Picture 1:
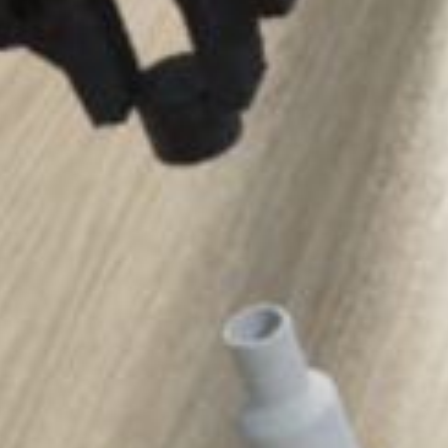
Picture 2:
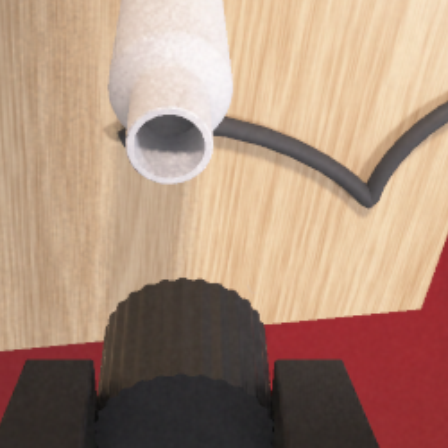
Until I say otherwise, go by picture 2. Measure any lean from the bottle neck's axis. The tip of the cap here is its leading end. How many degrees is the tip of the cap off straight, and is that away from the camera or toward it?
2°, toward the camera
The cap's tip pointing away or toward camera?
toward
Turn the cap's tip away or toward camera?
away
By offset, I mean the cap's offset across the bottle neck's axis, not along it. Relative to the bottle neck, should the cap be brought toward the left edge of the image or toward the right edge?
It should be brought toward the left edge.
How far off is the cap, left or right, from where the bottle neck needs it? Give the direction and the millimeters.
2.6 mm right
